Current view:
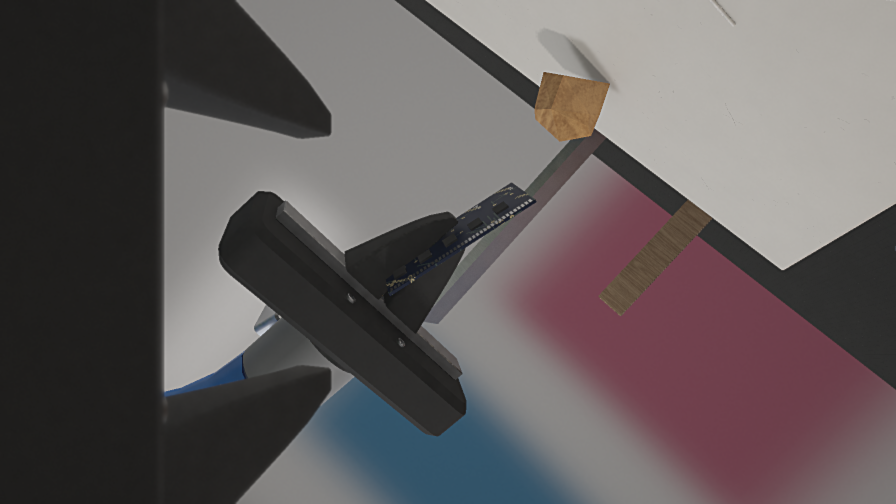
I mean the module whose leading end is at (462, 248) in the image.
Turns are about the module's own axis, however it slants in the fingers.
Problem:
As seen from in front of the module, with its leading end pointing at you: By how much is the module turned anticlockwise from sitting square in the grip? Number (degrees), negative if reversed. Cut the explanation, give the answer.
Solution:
-10
